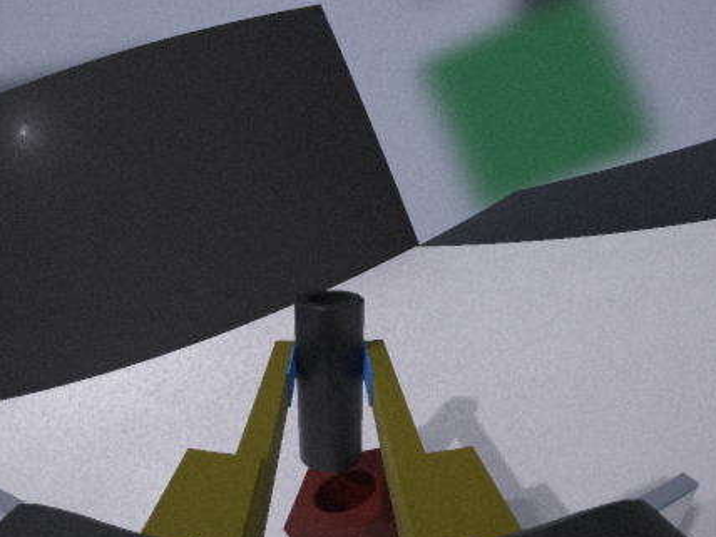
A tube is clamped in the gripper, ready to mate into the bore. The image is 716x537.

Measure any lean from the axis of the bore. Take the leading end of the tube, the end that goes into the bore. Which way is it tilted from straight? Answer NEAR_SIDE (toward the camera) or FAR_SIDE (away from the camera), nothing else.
FAR_SIDE

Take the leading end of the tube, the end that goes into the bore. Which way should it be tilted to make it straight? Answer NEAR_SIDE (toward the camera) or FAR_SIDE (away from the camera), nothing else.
NEAR_SIDE

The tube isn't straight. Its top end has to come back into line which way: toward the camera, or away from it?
away

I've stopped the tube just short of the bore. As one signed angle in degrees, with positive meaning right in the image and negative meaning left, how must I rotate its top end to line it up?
-20.1°

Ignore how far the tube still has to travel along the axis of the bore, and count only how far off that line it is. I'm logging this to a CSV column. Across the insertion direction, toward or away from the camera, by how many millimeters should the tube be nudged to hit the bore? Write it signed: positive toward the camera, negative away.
5.1

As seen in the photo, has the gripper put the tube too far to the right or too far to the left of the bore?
It has put it too far to the right.

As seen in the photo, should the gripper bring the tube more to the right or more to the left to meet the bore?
It should bring it more to the left.
